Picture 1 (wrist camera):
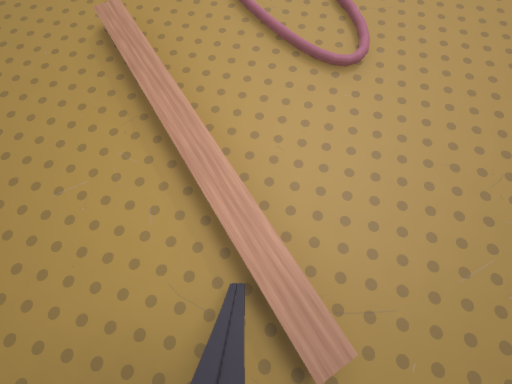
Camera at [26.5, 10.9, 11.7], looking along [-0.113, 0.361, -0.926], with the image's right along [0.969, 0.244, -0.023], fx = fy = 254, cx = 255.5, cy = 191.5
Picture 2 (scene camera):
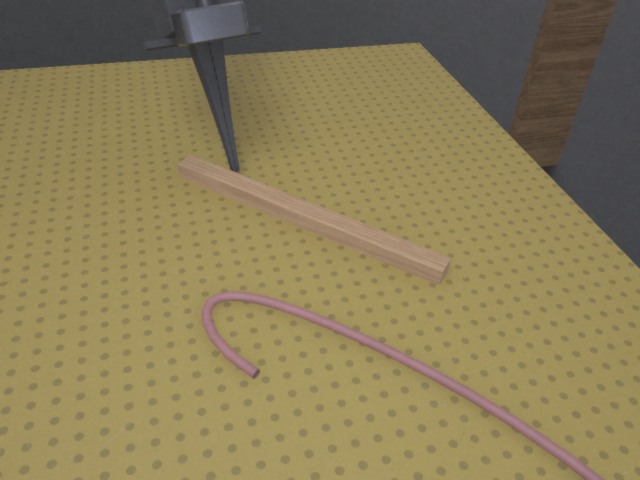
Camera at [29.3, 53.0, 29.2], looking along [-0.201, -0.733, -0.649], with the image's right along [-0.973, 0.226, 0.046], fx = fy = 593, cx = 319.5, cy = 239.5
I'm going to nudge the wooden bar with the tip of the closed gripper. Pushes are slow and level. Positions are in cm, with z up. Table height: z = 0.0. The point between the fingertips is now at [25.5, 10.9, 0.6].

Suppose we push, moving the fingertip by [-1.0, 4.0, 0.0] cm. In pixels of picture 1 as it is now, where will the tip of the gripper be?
[240, 196]

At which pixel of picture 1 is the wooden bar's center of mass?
[189, 136]

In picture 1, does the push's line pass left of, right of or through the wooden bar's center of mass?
Right of it

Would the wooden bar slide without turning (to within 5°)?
No.

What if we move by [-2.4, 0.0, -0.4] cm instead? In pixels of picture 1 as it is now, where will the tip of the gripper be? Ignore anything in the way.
[185, 275]
